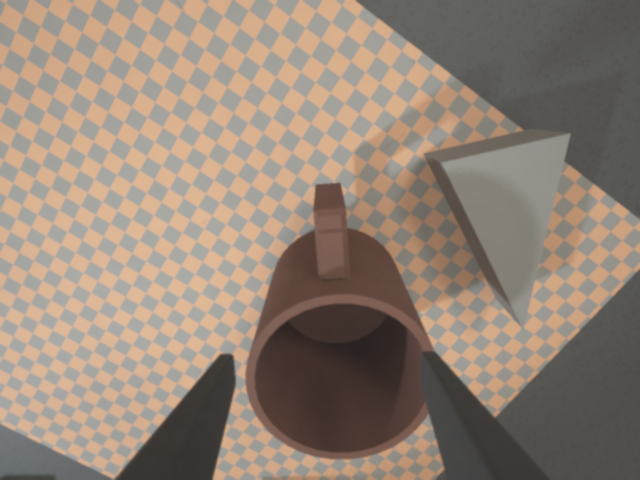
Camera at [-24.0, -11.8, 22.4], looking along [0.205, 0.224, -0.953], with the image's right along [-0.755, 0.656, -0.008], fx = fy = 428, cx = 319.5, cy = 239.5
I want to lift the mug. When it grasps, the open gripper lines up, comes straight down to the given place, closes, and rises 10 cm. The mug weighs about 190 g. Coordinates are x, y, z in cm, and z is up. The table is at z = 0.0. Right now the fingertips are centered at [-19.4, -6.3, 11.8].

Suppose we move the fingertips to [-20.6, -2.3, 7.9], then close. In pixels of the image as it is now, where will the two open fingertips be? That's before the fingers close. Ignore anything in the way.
[348, 359] and [484, 357]

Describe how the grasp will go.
It's held firmly, and lifts cleanly.

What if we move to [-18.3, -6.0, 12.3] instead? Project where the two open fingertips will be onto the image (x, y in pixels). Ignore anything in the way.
[211, 408] and [398, 406]

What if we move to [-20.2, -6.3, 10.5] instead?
[260, 330] and [431, 328]

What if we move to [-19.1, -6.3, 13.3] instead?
[214, 409] and [422, 407]

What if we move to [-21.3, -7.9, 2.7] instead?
[276, 209] and [389, 208]

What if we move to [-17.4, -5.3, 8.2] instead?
[235, 359] and [374, 357]

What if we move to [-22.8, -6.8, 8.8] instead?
[314, 246] and [473, 244]

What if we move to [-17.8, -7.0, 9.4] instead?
[202, 338] and [355, 336]
